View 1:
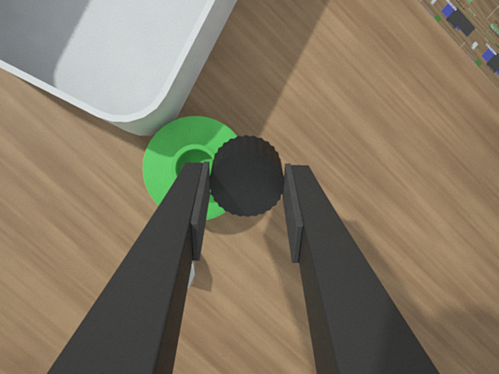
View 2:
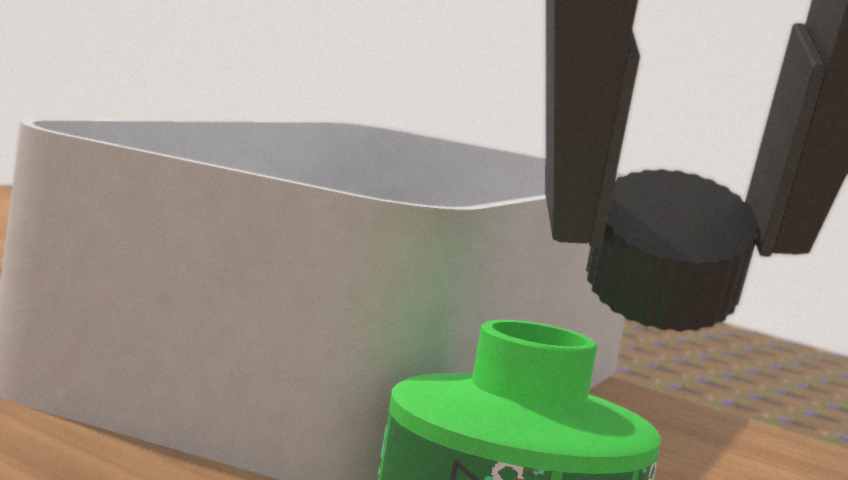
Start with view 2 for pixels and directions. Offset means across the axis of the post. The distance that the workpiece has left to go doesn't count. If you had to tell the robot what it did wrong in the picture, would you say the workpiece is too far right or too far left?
I'd say it's too far right.
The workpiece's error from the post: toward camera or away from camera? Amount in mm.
Away from camera, 5.8 mm.
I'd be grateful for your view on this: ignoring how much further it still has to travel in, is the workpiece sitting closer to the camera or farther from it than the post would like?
farther
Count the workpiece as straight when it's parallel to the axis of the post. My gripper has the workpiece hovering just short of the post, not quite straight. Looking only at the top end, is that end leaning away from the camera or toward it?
Toward the camera.
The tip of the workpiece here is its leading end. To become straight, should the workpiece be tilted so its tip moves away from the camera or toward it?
It should be tilted so its tip moves toward the camera.
